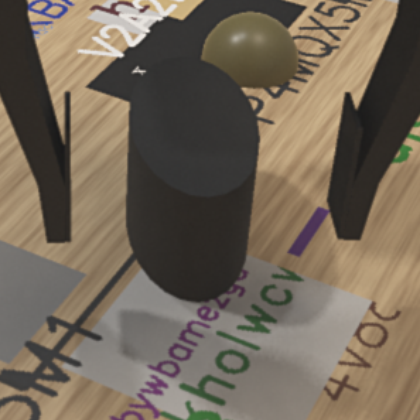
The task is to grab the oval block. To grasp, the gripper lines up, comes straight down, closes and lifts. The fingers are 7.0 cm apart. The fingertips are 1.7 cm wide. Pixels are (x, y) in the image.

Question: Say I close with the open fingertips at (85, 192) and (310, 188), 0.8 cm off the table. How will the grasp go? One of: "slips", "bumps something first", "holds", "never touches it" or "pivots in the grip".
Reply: holds
